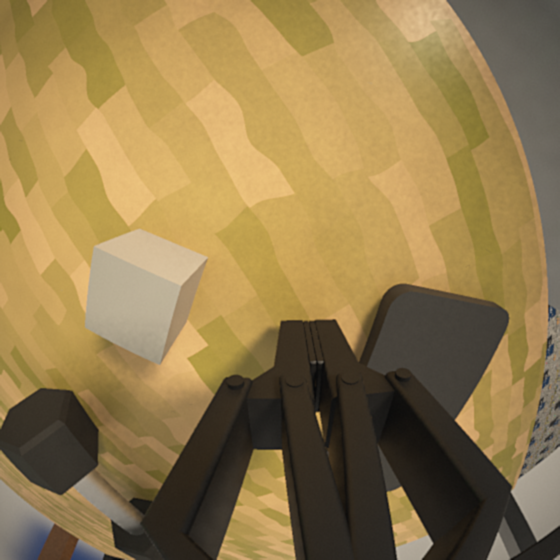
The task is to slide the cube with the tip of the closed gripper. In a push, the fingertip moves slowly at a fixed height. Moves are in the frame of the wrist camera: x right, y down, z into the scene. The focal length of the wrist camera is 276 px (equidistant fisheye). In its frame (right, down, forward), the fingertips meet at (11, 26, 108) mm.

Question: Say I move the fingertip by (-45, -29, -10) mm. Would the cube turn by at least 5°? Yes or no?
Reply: Yes

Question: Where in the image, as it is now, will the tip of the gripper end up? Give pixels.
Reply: (188, 271)

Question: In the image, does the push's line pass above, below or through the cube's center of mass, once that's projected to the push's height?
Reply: Above it

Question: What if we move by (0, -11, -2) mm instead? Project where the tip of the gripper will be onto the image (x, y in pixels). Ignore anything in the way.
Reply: (308, 317)
